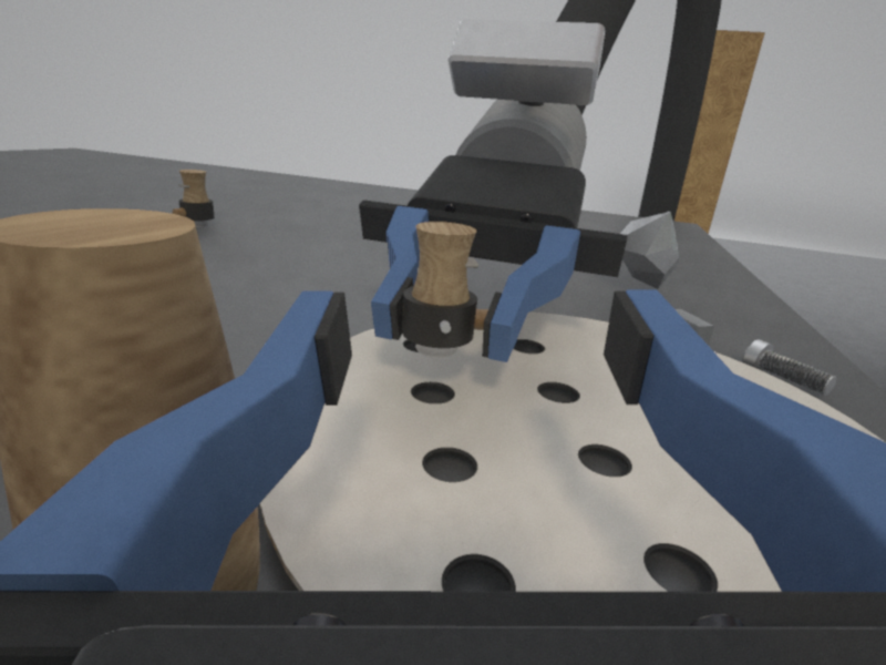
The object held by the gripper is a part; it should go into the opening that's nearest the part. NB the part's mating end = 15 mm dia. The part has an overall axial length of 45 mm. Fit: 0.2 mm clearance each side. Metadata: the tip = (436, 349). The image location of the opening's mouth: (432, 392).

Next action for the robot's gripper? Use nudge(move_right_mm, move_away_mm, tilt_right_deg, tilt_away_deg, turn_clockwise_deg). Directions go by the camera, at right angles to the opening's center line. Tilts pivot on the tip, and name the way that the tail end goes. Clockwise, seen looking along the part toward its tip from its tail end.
nudge(0.0, 0.0, 0, 0, 0)
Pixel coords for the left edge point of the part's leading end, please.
(417, 347)
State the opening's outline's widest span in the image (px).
40 px
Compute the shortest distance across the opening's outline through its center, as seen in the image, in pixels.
20 px
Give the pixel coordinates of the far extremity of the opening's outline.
(433, 382)
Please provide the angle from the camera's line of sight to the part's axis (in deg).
65.2°
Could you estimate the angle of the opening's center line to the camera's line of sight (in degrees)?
60.3°
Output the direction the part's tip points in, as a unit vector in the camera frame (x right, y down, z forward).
[-0.08, 0.92, 0.38]
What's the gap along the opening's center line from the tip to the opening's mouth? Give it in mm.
18 mm
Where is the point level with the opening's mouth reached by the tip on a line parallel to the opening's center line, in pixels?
(432, 392)
